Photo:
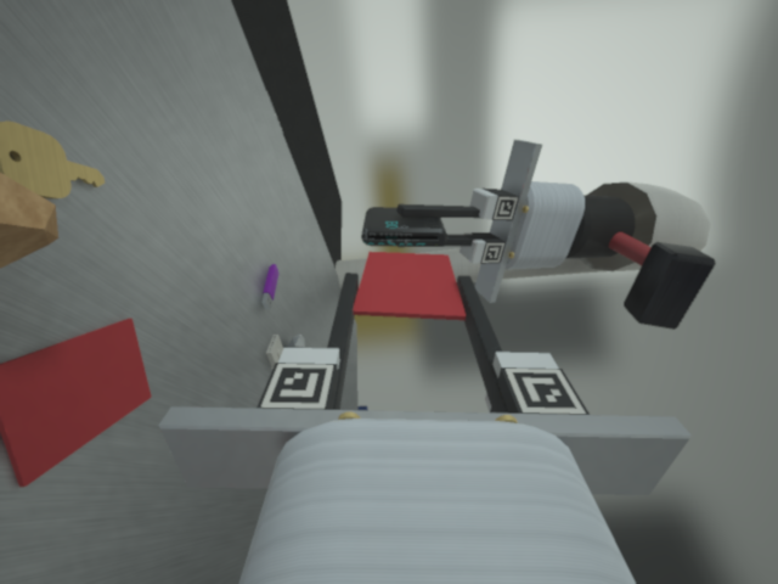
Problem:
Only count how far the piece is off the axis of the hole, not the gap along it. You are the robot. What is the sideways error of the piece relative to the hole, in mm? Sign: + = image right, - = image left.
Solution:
+2.1 mm

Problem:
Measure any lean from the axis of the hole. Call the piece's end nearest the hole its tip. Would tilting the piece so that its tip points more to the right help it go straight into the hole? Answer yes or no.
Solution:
no

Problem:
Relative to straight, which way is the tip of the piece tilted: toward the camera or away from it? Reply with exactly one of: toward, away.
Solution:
away

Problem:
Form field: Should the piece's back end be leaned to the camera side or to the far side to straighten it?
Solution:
The back end should be leaned 3° to the far side.
